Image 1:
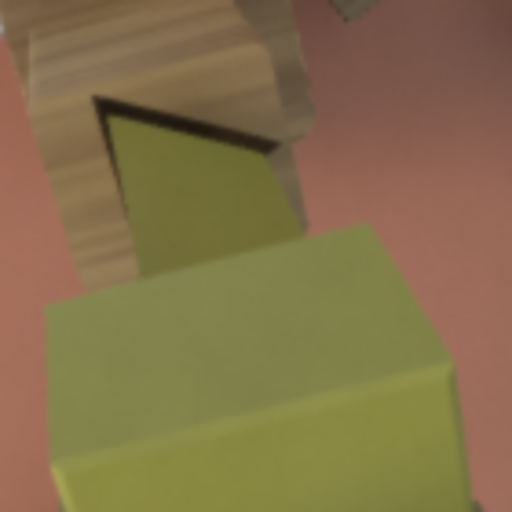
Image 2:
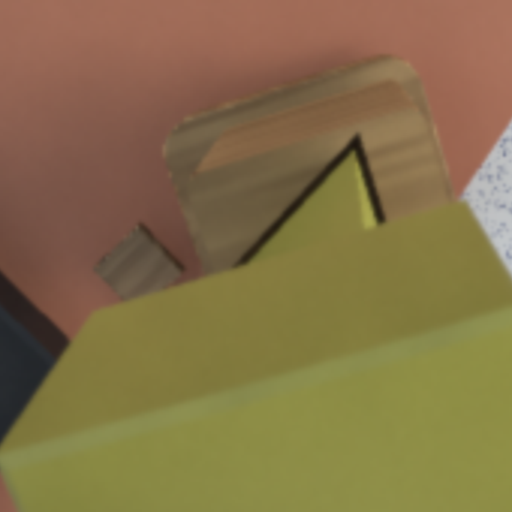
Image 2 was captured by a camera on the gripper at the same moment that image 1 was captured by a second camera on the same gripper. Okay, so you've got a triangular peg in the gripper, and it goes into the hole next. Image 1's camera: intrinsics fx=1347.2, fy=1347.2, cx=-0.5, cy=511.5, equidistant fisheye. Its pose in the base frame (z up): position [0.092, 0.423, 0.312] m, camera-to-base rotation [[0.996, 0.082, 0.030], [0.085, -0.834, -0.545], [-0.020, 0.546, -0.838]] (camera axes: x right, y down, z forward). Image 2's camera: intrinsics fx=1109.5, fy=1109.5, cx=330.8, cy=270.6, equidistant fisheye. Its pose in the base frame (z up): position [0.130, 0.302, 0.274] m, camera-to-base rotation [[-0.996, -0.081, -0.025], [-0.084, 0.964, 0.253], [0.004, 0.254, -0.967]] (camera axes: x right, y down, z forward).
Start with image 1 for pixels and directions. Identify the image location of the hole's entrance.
[172, 170]
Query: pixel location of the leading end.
[172, 174]
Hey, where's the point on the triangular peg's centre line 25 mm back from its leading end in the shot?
[187, 223]
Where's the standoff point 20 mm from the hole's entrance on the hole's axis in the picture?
[183, 208]
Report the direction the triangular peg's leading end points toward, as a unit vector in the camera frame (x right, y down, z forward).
[0.02, -0.55, 0.84]
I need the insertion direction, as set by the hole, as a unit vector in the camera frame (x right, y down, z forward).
[0.02, -0.55, 0.84]
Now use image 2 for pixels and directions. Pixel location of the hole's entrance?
[332, 242]
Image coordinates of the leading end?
[332, 239]
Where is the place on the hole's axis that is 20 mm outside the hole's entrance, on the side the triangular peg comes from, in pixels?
[333, 271]
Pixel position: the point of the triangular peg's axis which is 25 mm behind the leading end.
[332, 275]
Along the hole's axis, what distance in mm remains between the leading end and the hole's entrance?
0.5 mm
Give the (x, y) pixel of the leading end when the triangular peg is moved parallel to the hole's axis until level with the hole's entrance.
[332, 239]
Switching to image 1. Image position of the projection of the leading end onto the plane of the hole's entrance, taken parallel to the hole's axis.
[172, 173]
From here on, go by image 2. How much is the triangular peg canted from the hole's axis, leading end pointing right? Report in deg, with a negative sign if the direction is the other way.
0
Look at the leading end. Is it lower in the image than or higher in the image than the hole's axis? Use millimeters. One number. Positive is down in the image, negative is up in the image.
-0.7
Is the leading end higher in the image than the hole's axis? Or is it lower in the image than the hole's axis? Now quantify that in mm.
0.7 mm higher
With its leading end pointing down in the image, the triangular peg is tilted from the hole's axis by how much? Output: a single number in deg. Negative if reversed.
0
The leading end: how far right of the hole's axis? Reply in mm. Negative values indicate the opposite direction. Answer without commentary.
0.0
